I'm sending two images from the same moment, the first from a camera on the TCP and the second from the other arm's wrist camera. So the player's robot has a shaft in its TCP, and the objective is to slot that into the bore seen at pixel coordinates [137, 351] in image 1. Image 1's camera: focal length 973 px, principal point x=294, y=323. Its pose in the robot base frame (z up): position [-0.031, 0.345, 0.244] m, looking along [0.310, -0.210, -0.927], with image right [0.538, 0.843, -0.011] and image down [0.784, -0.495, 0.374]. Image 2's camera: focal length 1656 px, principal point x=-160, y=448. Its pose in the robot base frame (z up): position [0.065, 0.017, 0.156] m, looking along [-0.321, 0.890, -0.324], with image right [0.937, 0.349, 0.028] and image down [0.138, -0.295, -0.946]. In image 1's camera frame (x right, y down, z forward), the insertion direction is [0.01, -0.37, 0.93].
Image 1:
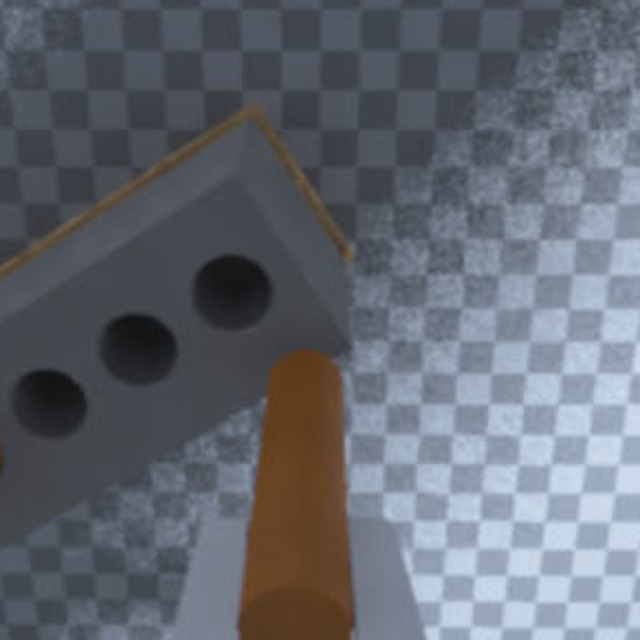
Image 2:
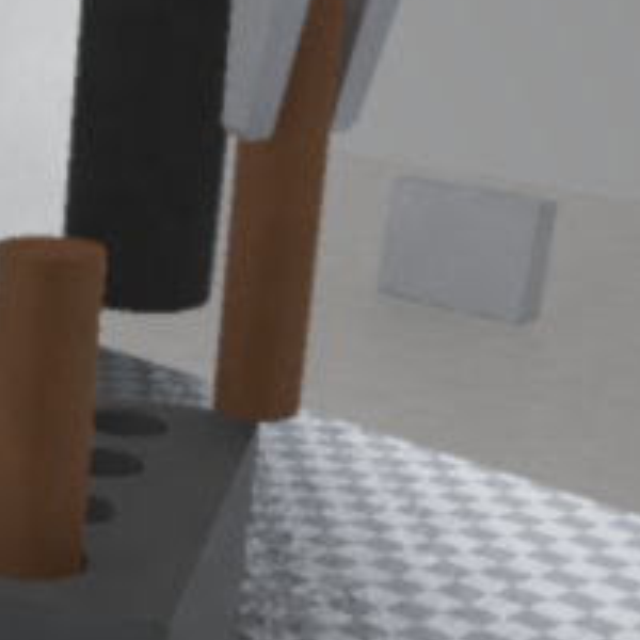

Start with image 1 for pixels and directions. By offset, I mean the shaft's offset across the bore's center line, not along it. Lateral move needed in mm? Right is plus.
-33.9 mm

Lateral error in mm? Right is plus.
33.9 mm

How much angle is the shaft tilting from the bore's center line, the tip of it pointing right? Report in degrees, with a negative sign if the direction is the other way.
1

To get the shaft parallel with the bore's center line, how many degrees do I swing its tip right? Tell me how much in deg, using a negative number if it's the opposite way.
-1

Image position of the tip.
x=305, y=384

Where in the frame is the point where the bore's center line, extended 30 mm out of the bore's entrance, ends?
x=109, y=421

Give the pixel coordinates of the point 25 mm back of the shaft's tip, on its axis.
x=302, y=446

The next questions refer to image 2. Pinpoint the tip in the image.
x=255, y=408

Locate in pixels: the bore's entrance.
x=96, y=459

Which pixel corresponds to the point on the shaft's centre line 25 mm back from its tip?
x=269, y=267

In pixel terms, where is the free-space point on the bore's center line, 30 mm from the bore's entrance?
x=111, y=282

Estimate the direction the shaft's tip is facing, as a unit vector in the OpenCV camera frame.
[-0.01, 0.94, 0.33]

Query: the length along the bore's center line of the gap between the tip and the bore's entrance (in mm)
4.6

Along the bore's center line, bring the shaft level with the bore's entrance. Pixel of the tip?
x=252, y=433

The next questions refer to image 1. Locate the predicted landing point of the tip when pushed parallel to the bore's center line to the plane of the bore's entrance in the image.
x=305, y=374

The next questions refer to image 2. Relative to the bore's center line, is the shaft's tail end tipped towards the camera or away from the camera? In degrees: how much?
1° towards

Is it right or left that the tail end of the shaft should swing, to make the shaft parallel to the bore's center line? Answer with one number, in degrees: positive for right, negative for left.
1

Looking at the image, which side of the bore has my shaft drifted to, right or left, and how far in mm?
Right, 25.4 mm

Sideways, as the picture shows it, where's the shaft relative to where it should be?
Too far right
